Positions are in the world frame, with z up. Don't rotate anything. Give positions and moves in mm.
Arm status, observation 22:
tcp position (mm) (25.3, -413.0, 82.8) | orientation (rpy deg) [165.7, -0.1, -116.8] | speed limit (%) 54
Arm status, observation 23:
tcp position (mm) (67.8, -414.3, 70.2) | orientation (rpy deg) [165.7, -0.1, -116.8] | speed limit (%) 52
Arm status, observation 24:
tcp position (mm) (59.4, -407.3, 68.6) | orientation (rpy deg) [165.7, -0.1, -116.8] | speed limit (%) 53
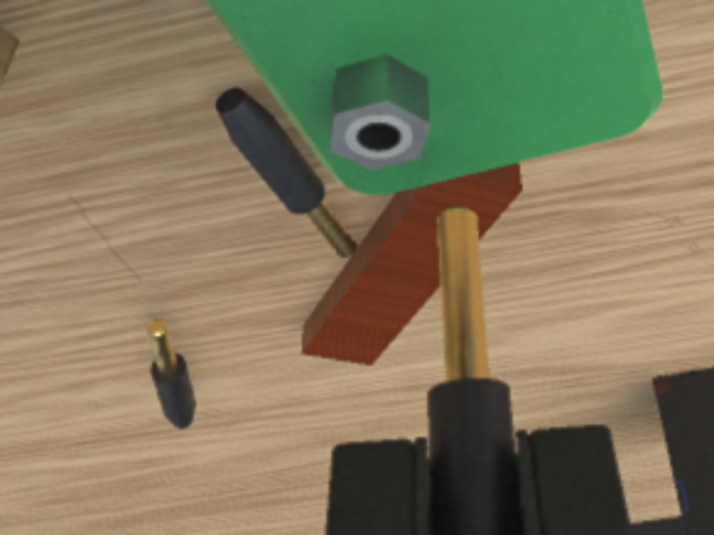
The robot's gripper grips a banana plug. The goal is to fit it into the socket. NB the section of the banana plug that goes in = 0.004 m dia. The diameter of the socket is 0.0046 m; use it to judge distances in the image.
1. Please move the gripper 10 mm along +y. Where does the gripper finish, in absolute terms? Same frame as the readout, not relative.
(59.4, -397.3, 68.6)
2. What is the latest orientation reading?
[165.7, -0.1, -116.8]
